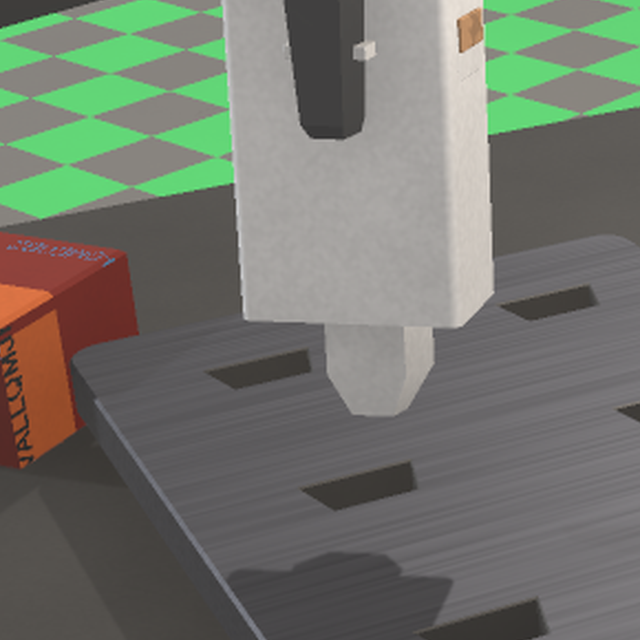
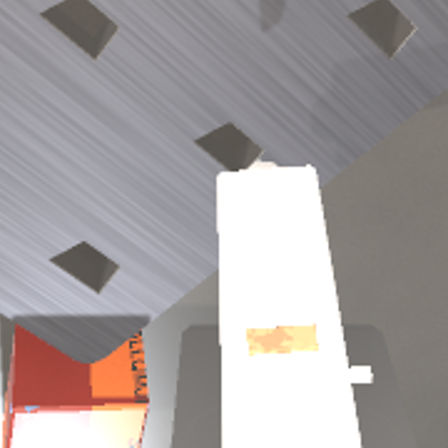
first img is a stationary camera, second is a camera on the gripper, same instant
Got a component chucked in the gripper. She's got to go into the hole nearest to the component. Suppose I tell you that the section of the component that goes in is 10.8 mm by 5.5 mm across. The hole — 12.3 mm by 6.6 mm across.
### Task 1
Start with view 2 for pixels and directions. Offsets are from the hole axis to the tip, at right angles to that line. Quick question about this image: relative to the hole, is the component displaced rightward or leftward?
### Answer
It's displaced rightward.
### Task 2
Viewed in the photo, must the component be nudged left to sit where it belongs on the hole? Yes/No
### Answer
Yes
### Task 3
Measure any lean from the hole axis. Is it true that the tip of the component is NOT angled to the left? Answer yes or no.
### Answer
yes
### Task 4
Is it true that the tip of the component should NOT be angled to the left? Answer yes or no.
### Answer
no
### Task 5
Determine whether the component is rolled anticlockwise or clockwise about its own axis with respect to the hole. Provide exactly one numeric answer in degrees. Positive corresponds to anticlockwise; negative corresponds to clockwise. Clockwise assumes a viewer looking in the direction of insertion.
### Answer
-36
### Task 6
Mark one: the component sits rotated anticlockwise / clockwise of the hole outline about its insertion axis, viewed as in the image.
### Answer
clockwise
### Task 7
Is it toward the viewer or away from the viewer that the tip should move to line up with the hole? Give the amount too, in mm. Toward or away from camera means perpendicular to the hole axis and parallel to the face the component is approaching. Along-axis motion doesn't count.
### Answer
2.7 mm away
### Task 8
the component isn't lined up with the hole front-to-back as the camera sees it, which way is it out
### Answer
forward, toward the camera
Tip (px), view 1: (376, 411)
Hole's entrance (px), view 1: (366, 486)
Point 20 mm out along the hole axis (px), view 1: (346, 311)
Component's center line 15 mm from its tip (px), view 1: (369, 267)
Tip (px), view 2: (265, 173)
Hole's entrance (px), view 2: (232, 148)
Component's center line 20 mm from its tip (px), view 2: (275, 276)
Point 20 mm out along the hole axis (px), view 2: (256, 238)
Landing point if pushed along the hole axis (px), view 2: (252, 129)
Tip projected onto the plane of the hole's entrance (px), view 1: (386, 504)
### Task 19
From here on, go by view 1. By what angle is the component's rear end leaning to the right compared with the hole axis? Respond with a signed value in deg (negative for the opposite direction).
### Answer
3
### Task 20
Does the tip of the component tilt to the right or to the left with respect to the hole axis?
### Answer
Left
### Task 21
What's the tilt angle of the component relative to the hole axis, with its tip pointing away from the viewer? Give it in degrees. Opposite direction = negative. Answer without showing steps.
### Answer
-8
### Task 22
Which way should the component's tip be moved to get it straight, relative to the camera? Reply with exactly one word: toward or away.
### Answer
away
